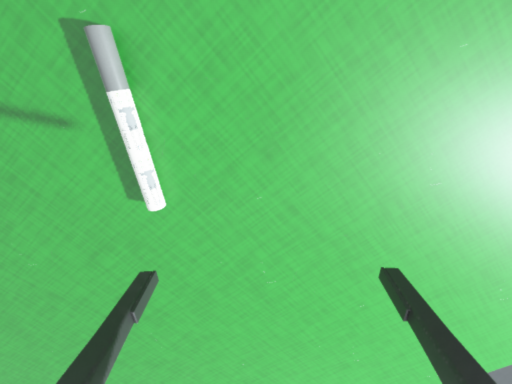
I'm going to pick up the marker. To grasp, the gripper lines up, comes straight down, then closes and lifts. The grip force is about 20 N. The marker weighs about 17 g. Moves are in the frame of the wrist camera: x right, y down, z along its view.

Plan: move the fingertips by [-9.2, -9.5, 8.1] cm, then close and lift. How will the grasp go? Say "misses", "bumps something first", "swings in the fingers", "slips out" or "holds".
holds

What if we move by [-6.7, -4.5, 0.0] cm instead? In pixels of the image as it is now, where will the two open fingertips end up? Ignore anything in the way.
[14, 179] and [231, 173]

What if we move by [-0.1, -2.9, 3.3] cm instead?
[177, 208] and [348, 204]
